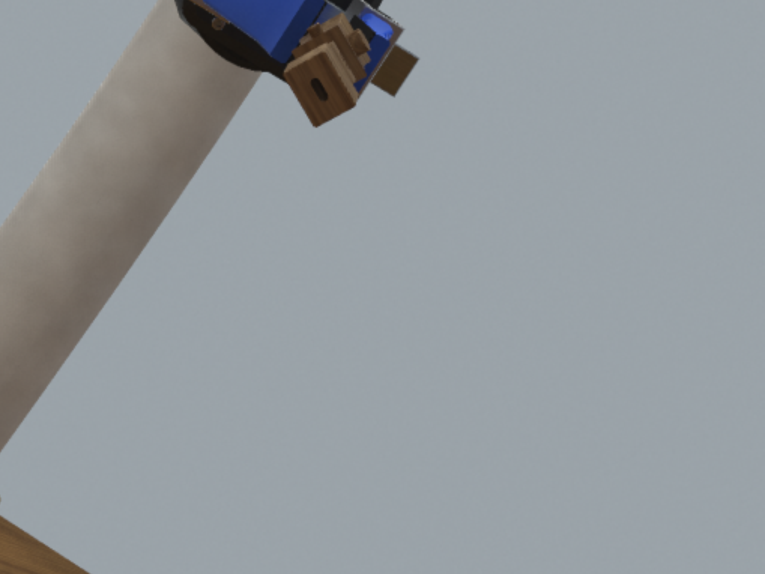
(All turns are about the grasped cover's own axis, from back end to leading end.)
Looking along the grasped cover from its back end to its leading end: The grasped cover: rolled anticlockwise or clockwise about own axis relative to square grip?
anticlockwise

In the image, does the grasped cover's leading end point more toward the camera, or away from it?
toward

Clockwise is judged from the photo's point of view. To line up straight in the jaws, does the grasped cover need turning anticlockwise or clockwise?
anticlockwise
